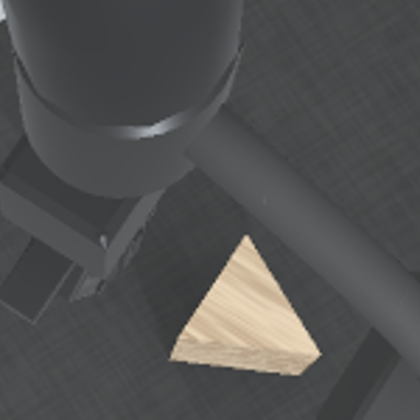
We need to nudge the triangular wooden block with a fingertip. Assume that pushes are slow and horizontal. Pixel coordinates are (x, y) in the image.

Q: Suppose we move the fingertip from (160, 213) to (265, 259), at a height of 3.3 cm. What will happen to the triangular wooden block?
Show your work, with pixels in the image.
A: In the image, it goes mostly right.
The center of mass is at (240, 321). Projected to the push's height, it's at (244, 314).
The push's line passes above the center of mass.
Pushing right, above the center of mass, turns it clockwise.
Answer: It slides, and turns clockwise by about 40° (seen from above).
